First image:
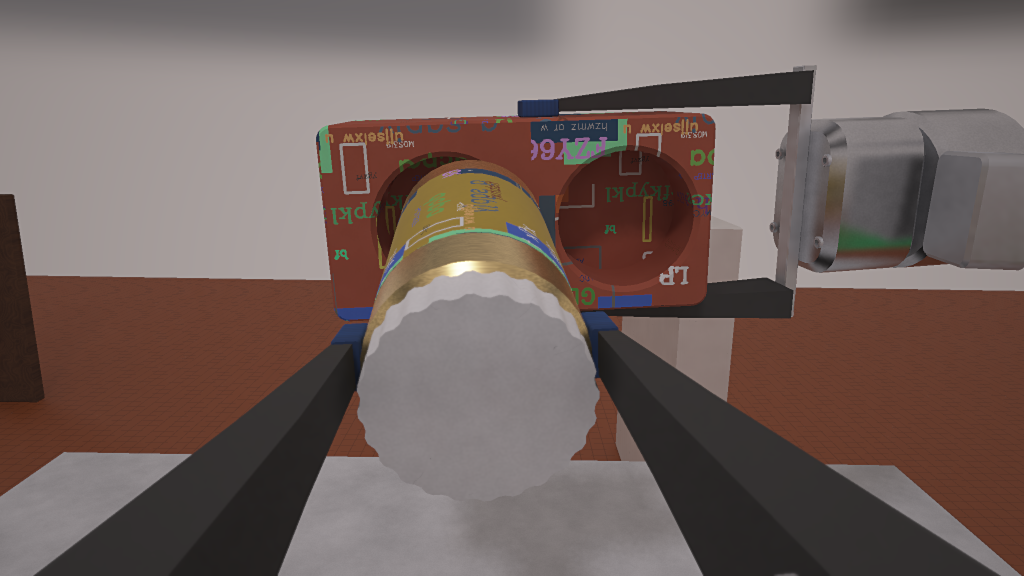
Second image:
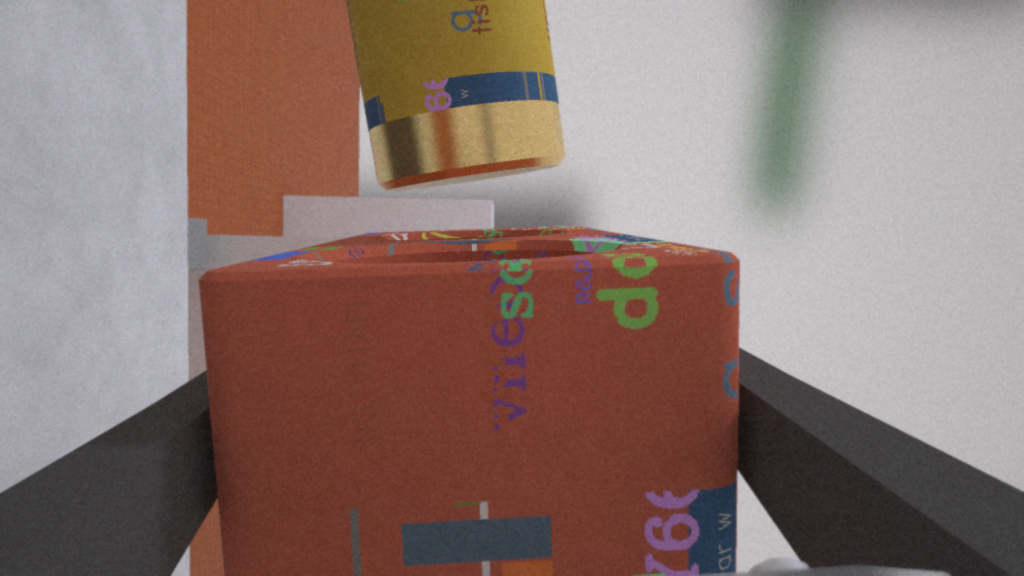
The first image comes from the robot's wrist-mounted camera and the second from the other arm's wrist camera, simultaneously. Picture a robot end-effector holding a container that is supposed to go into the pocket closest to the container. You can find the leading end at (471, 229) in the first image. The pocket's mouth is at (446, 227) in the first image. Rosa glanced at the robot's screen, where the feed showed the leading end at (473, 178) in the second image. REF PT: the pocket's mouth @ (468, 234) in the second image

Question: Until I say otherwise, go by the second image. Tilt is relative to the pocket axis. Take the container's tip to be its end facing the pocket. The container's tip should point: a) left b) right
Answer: a

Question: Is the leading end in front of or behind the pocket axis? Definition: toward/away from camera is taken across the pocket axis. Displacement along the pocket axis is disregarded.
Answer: In front

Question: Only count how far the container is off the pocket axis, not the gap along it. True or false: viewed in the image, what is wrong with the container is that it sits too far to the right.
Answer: True

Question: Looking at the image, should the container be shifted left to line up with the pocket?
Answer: Yes
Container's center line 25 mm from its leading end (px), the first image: (472, 252)
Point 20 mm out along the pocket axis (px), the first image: (444, 238)
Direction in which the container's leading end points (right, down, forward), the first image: [-0.07, -0.39, 0.92]
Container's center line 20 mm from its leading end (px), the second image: (461, 102)
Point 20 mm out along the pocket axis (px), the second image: (465, 163)
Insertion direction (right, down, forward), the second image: [0.03, 0.99, 0.12]
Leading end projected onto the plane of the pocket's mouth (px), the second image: (475, 235)
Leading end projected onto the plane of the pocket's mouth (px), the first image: (471, 221)
